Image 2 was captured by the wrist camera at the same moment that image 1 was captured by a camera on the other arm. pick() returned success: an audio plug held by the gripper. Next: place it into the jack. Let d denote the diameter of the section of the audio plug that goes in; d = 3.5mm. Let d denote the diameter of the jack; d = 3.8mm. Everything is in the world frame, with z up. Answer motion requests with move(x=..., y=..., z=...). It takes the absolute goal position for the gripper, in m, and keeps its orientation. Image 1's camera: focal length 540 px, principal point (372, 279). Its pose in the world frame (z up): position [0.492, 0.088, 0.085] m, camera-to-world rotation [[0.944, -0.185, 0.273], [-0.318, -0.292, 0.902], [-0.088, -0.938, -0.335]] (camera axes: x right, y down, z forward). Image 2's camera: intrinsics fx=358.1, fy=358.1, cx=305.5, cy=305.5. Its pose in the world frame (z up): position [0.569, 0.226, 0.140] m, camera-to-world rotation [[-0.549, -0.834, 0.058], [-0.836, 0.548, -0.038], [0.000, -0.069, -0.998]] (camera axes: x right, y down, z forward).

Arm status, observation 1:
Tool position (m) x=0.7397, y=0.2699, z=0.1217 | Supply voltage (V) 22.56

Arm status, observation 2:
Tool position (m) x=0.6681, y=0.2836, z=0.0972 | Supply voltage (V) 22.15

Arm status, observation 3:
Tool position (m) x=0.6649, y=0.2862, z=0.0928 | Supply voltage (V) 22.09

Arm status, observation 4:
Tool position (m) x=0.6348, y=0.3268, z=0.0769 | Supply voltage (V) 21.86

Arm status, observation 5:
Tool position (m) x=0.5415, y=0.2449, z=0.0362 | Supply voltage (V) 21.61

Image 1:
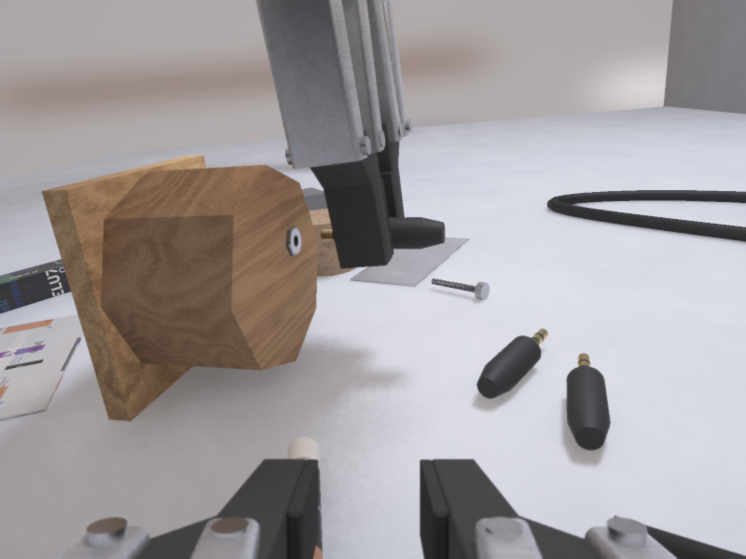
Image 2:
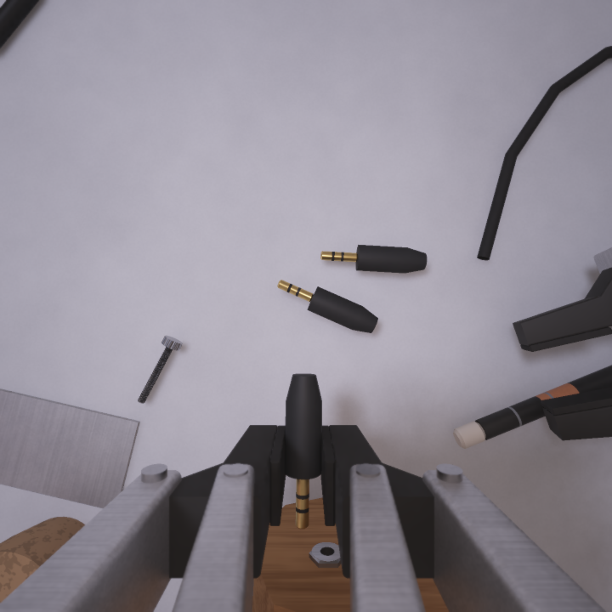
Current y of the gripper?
0.2449 m
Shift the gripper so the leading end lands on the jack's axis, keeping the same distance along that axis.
move(x=0.5379, y=0.2394, z=0.0361)
